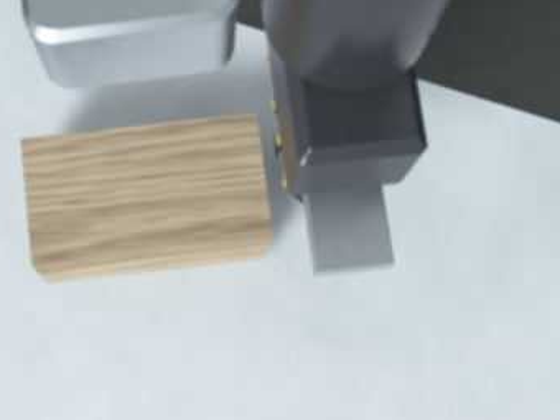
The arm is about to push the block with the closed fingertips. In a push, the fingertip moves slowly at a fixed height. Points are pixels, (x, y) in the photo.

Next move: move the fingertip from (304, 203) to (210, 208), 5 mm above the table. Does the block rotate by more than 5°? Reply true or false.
false

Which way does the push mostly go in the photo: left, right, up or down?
left
